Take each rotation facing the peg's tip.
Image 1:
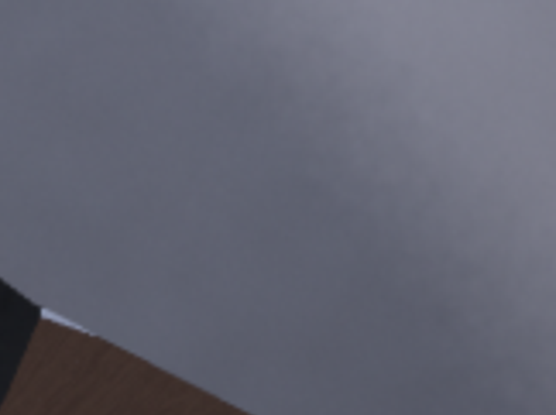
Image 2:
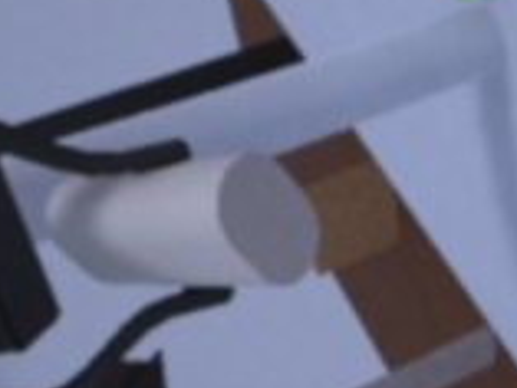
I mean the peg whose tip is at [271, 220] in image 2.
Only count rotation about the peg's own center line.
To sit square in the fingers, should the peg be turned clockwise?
Yes

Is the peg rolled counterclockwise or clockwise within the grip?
Counterclockwise
